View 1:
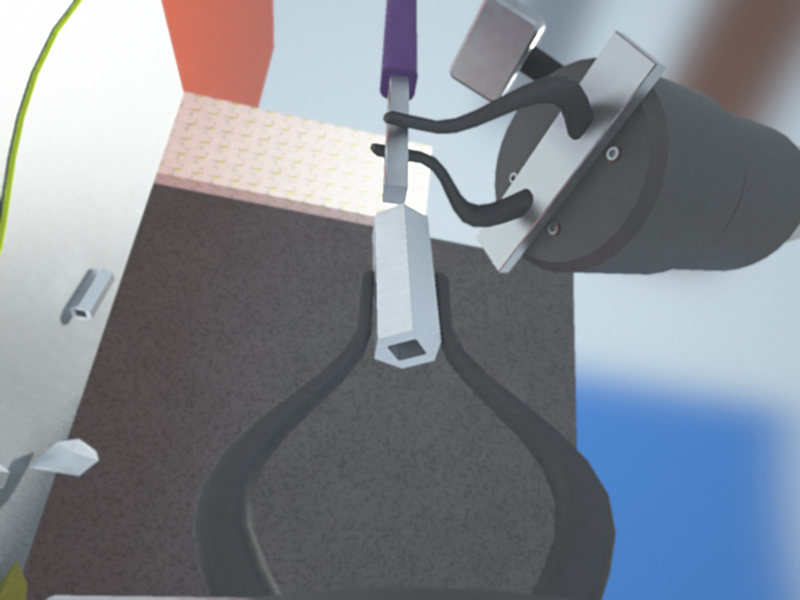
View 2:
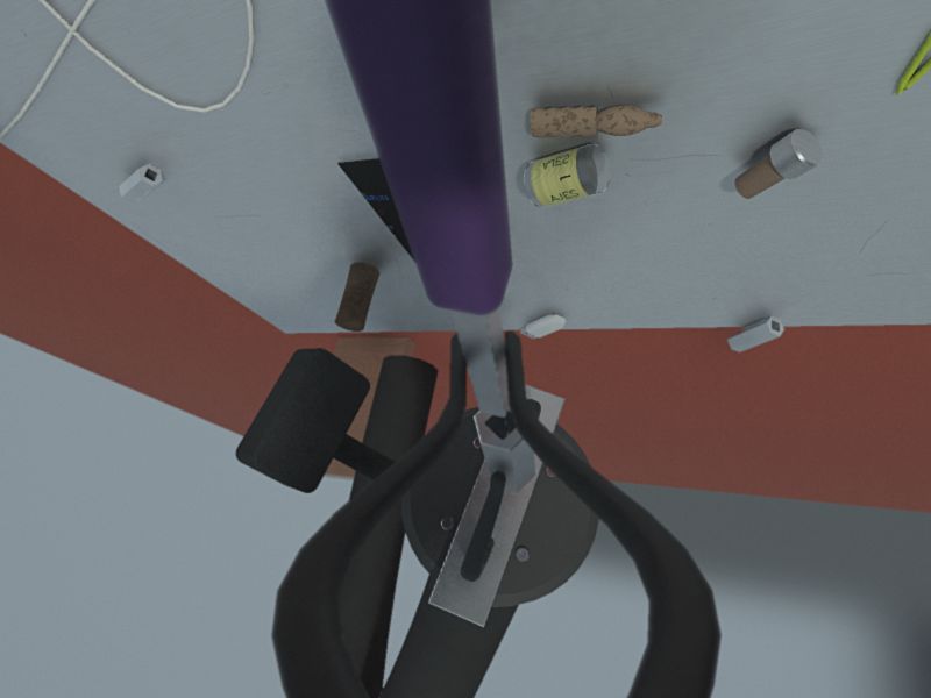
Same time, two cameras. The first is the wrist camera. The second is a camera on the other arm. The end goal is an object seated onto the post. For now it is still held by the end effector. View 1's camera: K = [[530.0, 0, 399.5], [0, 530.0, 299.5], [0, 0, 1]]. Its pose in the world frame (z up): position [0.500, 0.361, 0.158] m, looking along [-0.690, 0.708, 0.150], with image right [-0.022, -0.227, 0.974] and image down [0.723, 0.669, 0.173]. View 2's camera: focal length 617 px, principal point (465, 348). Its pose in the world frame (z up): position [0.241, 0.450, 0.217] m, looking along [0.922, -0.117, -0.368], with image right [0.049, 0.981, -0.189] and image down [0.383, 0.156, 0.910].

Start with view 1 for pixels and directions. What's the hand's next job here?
Swing the object's rear end 3 degrees left, pivoting on its leading end. Roll it 31 degrees clockwise, as seen from its rear end. Shift the object 1.5 mm left and 1.8 mm to the near side. Then slide it straight on.
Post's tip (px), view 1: (394, 194)
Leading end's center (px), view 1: (399, 224)
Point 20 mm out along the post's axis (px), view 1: (393, 248)
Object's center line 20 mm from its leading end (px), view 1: (403, 285)
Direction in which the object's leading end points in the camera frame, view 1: [-0.04, -0.79, 0.61]
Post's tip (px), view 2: (495, 402)
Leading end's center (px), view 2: (502, 422)
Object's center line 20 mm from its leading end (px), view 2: (507, 449)
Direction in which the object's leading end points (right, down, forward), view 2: [-0.12, -0.47, -0.87]
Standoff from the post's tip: 9.6 mm
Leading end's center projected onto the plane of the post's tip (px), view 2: (500, 410)
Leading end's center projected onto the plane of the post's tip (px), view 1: (400, 200)
